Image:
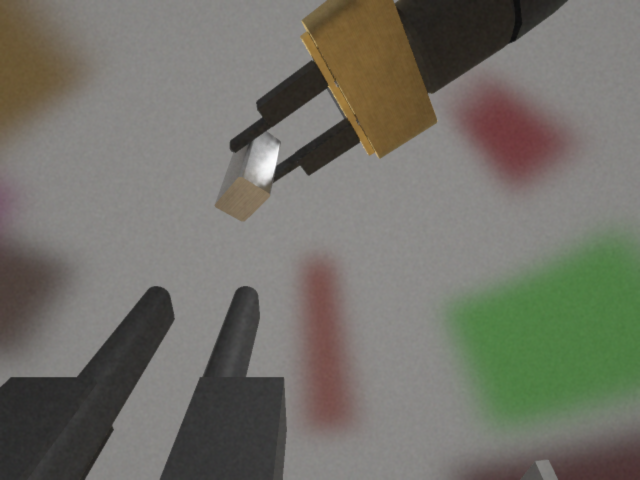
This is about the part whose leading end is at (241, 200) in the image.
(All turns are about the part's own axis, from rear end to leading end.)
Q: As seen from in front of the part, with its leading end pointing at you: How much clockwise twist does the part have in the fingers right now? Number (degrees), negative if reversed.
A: -19
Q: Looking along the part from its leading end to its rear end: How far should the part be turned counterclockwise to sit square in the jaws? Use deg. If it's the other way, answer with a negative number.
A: -19
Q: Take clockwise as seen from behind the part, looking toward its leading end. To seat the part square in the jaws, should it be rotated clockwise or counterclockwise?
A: Counterclockwise
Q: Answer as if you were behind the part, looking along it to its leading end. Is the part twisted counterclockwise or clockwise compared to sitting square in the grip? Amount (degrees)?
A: 19° clockwise
